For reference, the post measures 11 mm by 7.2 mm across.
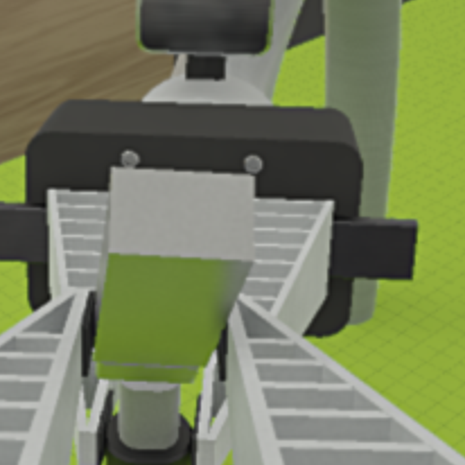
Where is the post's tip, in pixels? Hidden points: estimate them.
[149, 374]
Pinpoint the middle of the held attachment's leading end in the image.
[146, 346]
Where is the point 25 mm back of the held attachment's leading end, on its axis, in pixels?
[161, 291]
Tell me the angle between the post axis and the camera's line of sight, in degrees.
37.3
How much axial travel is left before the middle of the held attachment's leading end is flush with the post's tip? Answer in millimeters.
12.8 mm
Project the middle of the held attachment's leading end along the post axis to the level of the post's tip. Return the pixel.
[145, 393]
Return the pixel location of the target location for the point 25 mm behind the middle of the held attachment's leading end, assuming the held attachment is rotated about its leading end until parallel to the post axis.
[147, 240]
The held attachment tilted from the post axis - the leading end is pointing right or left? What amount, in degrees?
4.8 deg left
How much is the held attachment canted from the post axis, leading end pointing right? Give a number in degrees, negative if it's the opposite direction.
-4.8
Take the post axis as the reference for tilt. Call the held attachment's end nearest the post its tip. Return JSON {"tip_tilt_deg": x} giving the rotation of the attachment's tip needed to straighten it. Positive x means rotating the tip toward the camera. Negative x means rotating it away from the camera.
{"tip_tilt_deg": 19.9}
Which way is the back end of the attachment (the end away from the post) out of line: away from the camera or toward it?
Toward it
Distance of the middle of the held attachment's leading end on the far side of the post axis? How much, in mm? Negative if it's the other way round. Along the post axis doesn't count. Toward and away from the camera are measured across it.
-4.1
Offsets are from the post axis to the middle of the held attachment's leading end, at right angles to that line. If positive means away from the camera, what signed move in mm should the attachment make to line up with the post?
+4.1 mm
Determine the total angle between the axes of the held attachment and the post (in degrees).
20.5
